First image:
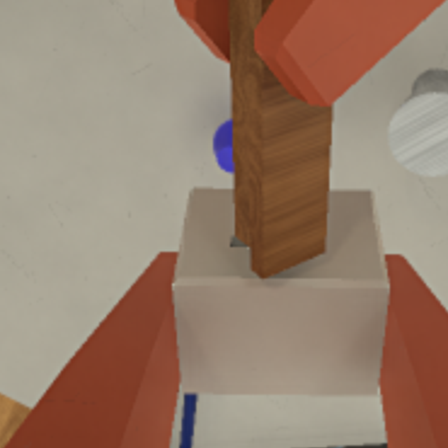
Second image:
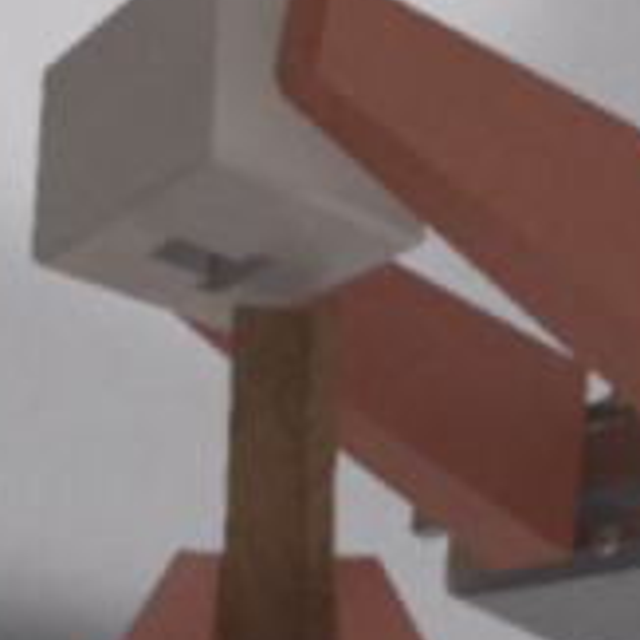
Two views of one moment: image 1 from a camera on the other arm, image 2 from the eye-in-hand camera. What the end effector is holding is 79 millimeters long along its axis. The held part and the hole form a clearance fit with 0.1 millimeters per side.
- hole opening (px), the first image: [267, 227]
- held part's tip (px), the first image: [271, 250]
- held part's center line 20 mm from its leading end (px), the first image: [271, 154]
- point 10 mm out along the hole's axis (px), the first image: [267, 184]
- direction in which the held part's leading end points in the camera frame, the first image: [-0.01, 0.79, 0.61]
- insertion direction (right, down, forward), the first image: [-0.01, 0.79, 0.61]
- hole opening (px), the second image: [204, 263]
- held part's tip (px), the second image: [283, 314]
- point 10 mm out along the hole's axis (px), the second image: [201, 334]
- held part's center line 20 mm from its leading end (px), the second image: [279, 453]
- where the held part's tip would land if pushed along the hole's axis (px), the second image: [284, 289]
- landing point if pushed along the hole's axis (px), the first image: [271, 265]
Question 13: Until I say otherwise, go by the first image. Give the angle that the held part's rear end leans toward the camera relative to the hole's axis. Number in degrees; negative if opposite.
0
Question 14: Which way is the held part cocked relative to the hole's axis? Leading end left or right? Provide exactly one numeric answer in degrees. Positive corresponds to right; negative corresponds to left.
0
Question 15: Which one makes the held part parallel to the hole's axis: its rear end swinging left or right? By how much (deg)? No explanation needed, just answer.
0 deg
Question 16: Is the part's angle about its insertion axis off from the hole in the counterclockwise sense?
Yes.
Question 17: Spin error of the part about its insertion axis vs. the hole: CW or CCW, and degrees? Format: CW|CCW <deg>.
CCW 37
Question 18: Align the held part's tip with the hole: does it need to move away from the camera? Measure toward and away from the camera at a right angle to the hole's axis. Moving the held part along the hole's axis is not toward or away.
yes
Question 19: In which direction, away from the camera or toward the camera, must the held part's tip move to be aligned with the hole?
away
